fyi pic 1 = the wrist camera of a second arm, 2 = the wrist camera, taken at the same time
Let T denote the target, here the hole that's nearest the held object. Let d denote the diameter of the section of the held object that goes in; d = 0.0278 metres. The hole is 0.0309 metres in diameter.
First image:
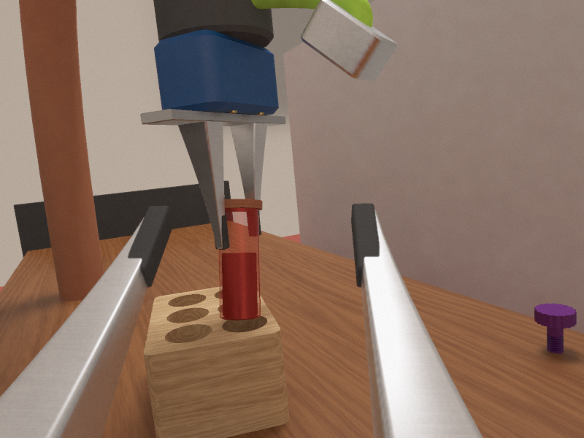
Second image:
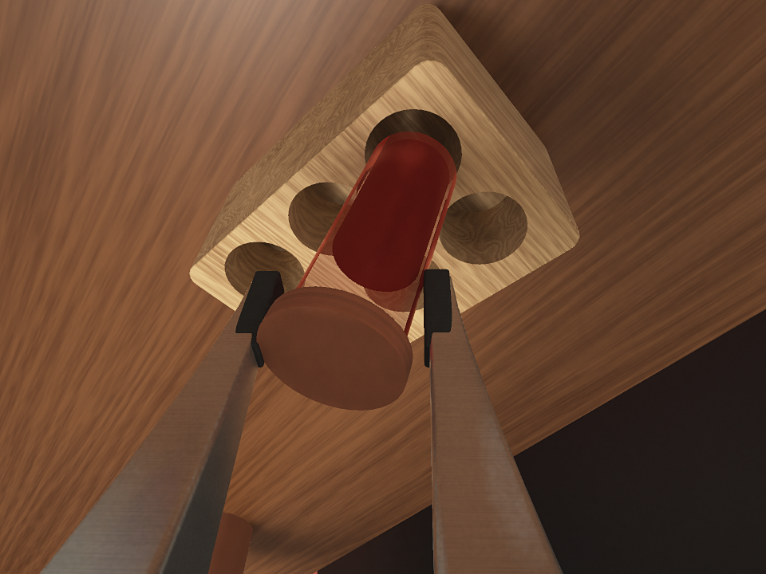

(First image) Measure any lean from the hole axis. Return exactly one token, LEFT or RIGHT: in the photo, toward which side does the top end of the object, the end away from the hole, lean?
RIGHT
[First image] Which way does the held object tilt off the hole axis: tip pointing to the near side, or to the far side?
near side
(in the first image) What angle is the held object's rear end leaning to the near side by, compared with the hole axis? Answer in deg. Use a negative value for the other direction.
-11.5
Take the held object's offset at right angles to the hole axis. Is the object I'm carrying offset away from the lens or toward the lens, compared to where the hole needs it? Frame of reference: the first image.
It's offset away from the lens.
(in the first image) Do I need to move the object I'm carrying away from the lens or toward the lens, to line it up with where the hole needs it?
I need to move it toward the lens.
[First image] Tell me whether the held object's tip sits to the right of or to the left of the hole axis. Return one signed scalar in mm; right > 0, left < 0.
-3
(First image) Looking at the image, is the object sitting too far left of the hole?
Yes
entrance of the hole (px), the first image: [244, 323]
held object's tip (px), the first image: [240, 317]
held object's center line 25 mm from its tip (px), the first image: [239, 280]
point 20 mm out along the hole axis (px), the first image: [241, 295]
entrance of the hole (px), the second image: [413, 156]
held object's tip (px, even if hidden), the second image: [413, 171]
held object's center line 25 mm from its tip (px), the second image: [393, 216]
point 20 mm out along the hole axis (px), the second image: [412, 188]
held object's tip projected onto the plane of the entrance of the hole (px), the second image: [413, 165]
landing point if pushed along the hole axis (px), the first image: [241, 323]
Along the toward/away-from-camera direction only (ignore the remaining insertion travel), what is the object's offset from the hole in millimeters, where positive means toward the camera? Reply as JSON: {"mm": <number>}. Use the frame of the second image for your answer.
{"mm": -3}
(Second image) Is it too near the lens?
No
